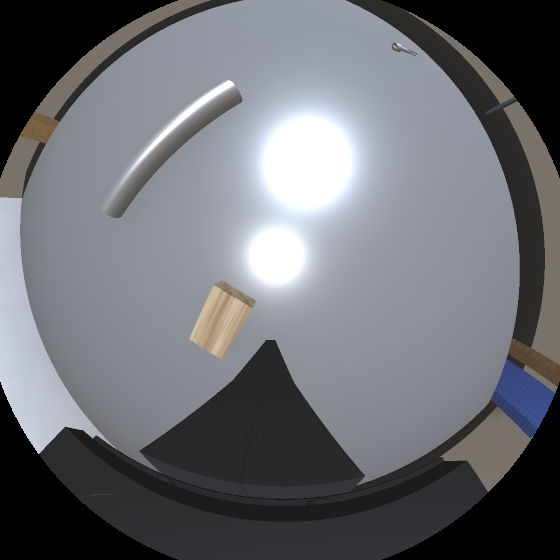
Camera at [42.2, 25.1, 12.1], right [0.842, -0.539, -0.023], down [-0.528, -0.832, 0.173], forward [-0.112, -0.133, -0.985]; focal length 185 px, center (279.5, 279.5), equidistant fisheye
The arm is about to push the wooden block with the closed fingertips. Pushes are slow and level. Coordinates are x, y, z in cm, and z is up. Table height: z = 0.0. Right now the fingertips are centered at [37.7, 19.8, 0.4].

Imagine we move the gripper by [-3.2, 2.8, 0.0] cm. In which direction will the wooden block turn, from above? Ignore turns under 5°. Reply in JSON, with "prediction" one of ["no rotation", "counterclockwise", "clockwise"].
{"prediction": "clockwise"}

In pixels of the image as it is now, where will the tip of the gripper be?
[214, 335]

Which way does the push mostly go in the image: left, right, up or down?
left

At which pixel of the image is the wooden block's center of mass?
[221, 320]

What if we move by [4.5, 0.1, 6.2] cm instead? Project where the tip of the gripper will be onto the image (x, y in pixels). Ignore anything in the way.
[356, 368]

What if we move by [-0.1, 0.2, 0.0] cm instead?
[268, 344]
